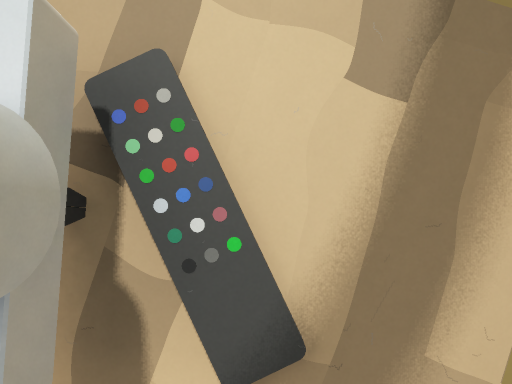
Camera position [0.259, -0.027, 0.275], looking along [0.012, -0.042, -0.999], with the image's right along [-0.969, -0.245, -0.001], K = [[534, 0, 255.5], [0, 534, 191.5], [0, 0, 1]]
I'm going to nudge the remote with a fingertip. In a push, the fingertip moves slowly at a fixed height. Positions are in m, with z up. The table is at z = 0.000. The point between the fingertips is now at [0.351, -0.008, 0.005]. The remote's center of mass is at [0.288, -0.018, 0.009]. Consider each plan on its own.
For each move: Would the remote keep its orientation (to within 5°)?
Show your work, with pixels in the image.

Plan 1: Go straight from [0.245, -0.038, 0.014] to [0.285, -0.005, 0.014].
Center of mass: [195, 217]
Path: [288, 198] to [193, 244]
Looking along the push, its line passes 0.011 m left of the center of mass.
Pushing on the left turns it clockwise.
Answer: No.

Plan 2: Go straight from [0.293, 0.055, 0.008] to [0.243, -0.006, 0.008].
Center of mass: [195, 217]
Path: [148, 359] to [277, 263]
Looking along the push, its line passes 0.043 m right of the center of mass.
Pushing on the right turns it counterclockwise.
Answer: No.

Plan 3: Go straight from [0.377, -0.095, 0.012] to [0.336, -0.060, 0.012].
Center of mass: [195, 217]
Path: [59, 24] to [120, 111]
The line of the push goes through the center of mass.
That leaves almost no lever to turn it.
Answer: Yes.
